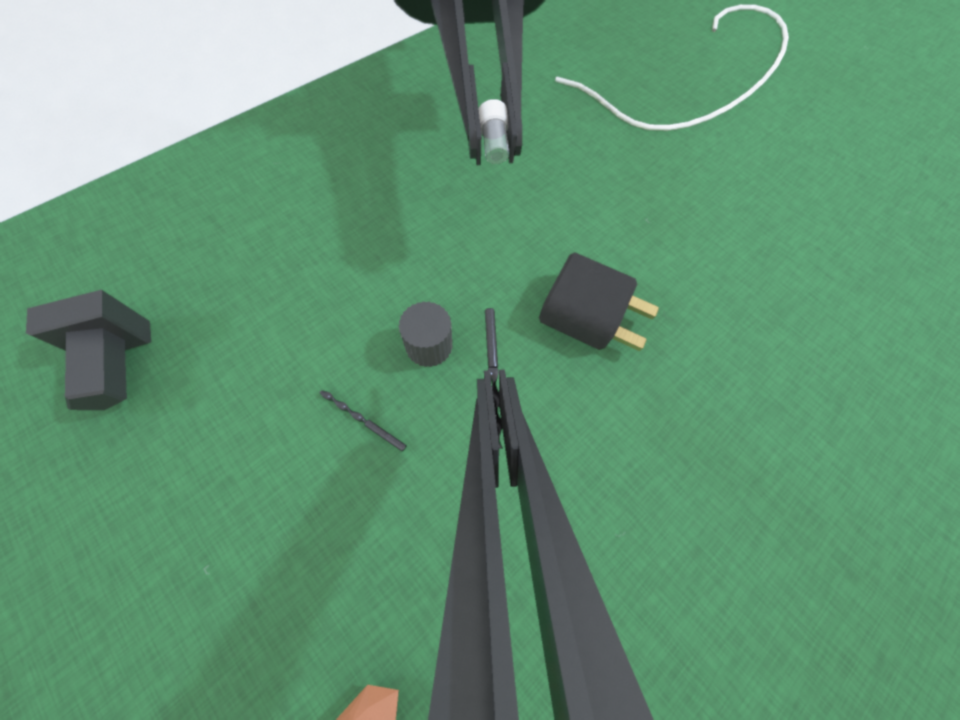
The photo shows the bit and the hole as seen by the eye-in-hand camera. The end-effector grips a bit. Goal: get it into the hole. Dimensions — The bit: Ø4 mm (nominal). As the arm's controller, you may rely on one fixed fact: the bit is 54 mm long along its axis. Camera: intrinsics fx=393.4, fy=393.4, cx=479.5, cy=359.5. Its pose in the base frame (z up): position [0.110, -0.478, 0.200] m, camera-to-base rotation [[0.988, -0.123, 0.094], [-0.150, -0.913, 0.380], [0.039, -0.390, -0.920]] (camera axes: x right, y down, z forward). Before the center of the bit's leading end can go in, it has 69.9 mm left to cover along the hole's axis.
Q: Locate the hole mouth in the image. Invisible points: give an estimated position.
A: (497, 156)
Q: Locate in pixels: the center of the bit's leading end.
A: (489, 309)
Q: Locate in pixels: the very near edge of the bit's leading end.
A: (489, 307)
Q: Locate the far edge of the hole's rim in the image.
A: (497, 161)
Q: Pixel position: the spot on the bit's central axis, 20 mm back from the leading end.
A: (492, 358)
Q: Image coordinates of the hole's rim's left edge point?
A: (491, 157)
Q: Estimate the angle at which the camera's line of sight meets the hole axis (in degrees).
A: 49.2
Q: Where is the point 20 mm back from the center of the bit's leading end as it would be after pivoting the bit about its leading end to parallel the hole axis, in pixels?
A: (494, 358)
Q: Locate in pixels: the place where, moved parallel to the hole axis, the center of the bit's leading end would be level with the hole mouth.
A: (473, 159)
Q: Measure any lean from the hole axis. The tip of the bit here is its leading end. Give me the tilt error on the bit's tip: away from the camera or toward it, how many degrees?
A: Away from the camera, 3.2°
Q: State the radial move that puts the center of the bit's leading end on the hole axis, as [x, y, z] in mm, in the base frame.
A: [10.2, -0.7, 1.0]
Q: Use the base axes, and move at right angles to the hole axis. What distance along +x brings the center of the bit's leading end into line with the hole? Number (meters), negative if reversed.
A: 0.010
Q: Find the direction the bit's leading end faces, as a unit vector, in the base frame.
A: [0.10, 0.99, 0.10]
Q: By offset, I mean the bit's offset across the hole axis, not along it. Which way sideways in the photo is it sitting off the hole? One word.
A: left
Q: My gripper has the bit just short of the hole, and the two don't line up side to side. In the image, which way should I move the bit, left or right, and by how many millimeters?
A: Right, 10 mm
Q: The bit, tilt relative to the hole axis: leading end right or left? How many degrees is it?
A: 2.1° right
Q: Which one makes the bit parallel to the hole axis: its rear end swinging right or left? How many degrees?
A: 2.1° right
